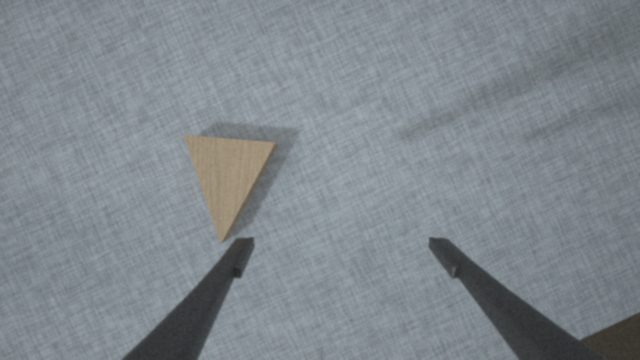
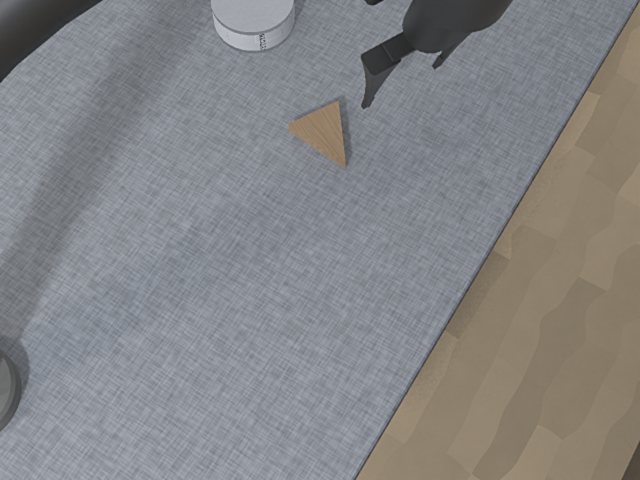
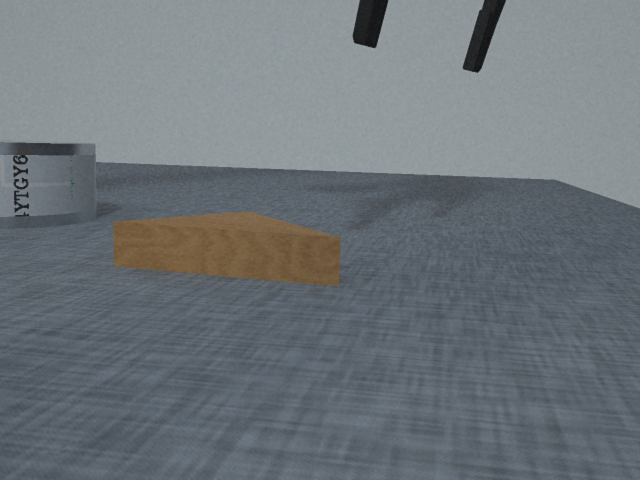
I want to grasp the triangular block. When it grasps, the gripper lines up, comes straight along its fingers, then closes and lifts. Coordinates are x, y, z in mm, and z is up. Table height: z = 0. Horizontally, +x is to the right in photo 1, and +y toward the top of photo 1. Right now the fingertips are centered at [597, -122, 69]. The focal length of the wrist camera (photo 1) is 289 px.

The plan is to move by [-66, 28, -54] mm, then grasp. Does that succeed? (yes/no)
no

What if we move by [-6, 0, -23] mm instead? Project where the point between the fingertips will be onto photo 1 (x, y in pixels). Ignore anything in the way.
[326, 231]

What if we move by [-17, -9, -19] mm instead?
[303, 251]
